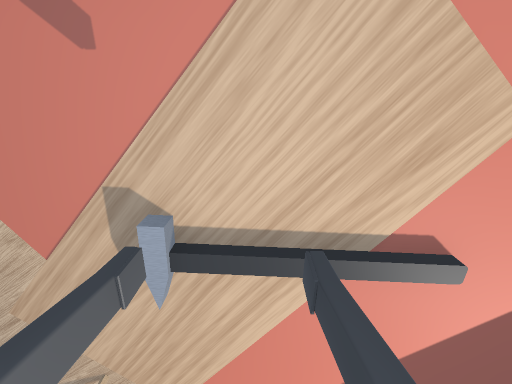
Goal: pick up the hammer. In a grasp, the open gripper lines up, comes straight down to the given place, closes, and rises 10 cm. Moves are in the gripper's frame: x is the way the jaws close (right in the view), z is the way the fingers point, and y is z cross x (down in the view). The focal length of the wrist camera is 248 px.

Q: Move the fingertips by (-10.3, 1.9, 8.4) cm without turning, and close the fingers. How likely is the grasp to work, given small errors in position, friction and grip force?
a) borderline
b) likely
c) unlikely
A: c

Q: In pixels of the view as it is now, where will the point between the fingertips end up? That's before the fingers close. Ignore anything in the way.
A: (116, 220)

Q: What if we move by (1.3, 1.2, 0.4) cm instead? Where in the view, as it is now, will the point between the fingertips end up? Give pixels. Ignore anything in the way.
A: (249, 279)

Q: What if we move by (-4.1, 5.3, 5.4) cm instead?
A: (183, 278)

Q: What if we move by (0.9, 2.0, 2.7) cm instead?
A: (245, 265)

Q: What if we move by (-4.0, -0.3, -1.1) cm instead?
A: (132, 270)
